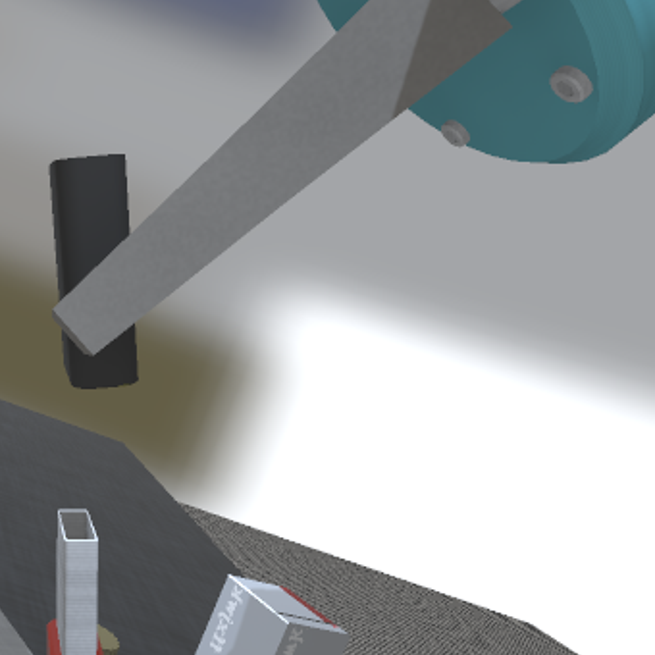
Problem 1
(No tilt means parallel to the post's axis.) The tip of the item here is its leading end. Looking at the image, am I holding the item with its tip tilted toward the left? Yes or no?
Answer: No
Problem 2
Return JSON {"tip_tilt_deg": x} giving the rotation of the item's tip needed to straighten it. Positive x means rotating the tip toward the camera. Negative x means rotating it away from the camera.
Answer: {"tip_tilt_deg": 6}
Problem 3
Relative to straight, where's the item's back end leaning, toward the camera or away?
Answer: It's leaning toward the camera.
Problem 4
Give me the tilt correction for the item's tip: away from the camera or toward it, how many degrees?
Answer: Toward the camera, 6°
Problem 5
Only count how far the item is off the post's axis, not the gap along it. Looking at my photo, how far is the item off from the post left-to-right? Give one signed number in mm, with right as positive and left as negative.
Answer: +3 mm
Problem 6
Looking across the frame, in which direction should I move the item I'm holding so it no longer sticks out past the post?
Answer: To the left.
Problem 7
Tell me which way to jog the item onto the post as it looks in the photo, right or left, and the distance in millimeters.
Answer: Left, 3 millimeters
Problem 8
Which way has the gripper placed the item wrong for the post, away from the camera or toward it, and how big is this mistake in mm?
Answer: Away from the camera, 4 mm.
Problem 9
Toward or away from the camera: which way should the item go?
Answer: Toward the camera
